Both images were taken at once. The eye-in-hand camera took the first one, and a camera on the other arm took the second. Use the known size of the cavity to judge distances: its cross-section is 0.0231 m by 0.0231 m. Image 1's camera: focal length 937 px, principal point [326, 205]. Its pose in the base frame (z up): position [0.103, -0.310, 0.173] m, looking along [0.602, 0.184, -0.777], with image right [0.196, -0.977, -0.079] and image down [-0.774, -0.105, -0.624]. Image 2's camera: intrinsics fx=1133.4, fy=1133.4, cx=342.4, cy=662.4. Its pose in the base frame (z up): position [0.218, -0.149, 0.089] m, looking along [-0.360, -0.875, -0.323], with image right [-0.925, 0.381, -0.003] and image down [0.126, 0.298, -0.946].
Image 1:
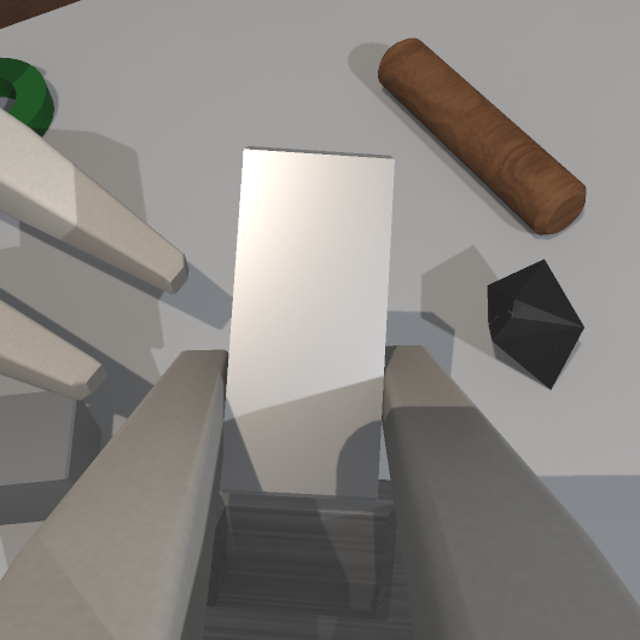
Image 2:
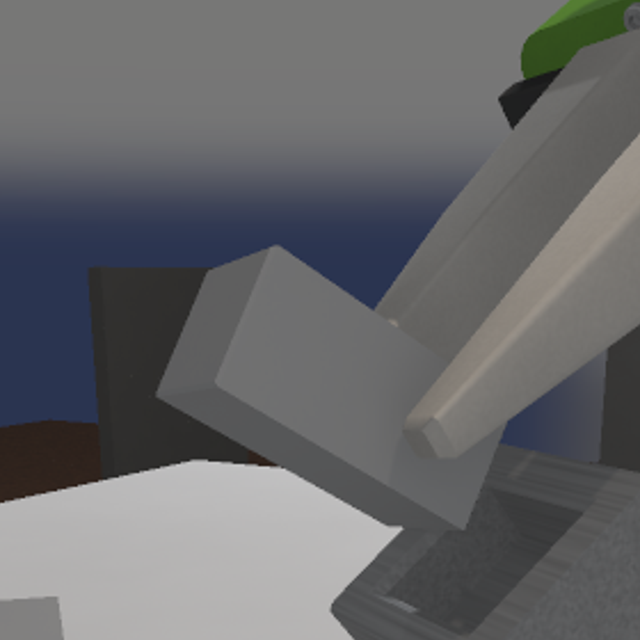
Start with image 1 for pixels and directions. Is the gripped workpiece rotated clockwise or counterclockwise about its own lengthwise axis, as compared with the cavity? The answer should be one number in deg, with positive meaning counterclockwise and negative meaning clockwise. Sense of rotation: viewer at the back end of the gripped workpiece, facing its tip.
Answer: 9.0
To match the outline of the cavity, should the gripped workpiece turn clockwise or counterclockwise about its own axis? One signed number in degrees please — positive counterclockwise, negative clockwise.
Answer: -9.0
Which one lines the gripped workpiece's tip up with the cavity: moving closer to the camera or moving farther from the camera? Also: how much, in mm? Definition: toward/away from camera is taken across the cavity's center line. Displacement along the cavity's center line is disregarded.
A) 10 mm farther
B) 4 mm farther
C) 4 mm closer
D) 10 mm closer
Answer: B
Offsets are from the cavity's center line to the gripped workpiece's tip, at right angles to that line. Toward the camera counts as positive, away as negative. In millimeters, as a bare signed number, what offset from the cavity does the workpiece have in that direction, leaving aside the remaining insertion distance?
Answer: 4
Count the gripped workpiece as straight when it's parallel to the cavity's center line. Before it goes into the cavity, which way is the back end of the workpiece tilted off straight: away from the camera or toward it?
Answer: The back end is tilted 19.9° away from the camera.
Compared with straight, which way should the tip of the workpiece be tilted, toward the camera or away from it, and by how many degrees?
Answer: Away from the camera, 19.9°
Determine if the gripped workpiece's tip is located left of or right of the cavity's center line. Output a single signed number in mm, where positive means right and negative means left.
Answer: 1
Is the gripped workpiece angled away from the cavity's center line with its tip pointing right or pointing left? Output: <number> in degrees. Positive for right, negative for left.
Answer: -4.2
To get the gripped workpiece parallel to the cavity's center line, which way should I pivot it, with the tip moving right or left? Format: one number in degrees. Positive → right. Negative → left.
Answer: 4.2
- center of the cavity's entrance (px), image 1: [292, 547]
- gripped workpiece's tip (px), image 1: [297, 484]
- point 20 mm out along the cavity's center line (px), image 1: [291, 402]
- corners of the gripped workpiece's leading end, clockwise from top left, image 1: [232, 470], [360, 477], [372, 501], [223, 493]
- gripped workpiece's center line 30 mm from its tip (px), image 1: [312, 240]
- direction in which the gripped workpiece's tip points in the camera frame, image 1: [-0.06, 0.99, -0.13]
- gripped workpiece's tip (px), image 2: [450, 470]
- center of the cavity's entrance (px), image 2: [476, 548]
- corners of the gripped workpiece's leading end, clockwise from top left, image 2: [435, 418], [511, 412], [465, 528], [393, 524]
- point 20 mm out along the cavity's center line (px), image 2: [401, 444]
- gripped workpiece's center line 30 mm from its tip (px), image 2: [276, 363]
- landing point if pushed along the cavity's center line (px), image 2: [489, 527]
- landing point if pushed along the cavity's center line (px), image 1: [298, 566]
